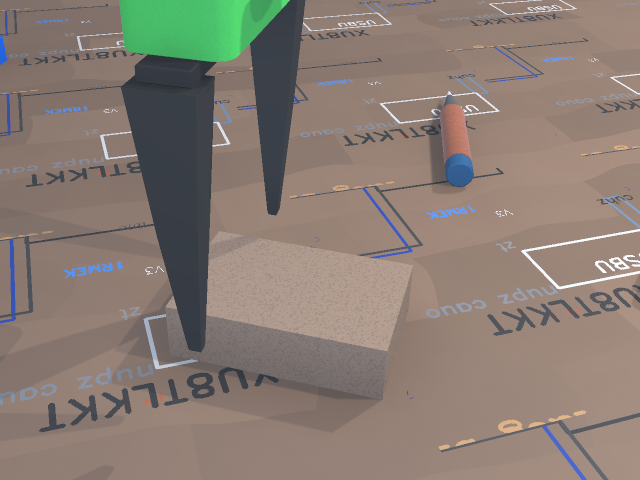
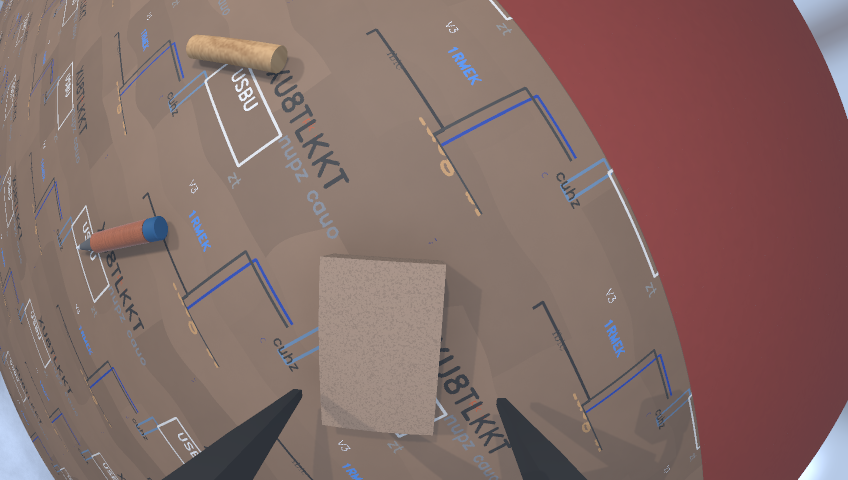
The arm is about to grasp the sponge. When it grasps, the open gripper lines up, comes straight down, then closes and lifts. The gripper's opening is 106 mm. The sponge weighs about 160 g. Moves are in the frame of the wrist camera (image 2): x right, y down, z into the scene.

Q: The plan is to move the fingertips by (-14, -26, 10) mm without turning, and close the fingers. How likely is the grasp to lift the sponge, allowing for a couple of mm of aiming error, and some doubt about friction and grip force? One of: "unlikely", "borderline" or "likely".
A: borderline

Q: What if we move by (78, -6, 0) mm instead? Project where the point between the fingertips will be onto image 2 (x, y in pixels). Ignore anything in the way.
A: (540, 386)

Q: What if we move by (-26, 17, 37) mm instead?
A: (362, 397)
